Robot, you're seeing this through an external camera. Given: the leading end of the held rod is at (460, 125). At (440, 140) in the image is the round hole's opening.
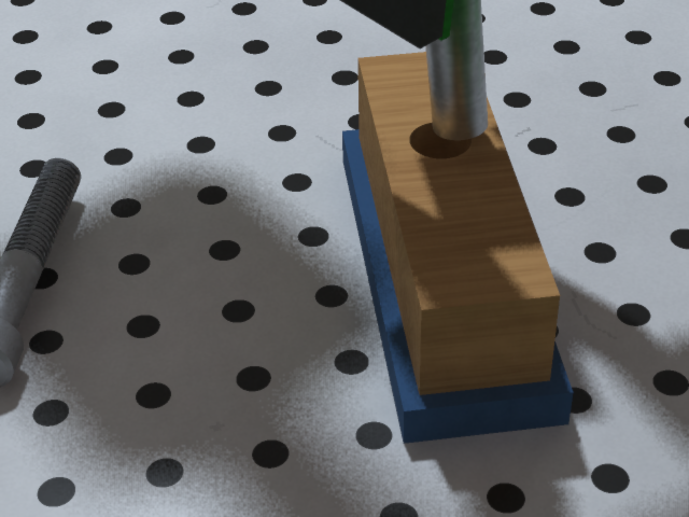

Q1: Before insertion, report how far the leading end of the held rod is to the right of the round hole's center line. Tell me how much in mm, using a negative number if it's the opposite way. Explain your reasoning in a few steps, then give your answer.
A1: Leading end at (460, 125), round hole at (440, 140)
Gap along the axis ≈ 2.8 mm
Pushed straight in, it lands at (459, 138)
Its miss has a component of 19.2 px to the right
Scale that way ≈ 5.64 px/mm
Offset = 19.2 / 5.64 = 3.4 mm
So: 3.4
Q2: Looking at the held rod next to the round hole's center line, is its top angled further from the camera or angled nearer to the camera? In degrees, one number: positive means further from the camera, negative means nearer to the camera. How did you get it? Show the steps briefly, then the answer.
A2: Leading end at (460, 125)
20 mm back along its center line: (453, 23)
If it were straight, that would be at (464, 27)
The difference has a component of 3.9 px further from the camera
At about 3.19 px/mm, that's 3.9 / 3.19 = 1.2 mm
Its top leans asin(1.2 / 20) = 3° that way, so its leading end points nearer to the camera
So: 3
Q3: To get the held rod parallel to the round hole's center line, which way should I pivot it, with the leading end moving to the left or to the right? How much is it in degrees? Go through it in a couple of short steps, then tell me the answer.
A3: Leading end at (460, 125)
20 mm back along its center line: (453, 23)
If it were straight, that would be at (464, 27)
The difference has a component of 11.8 px to the left
At about 6.01 px/mm, that's 11.8 / 6.01 = 2.0 mm
Its top leans asin(2.0 / 20) = 6° that way, so its leading end points to the right
So: left, 6°
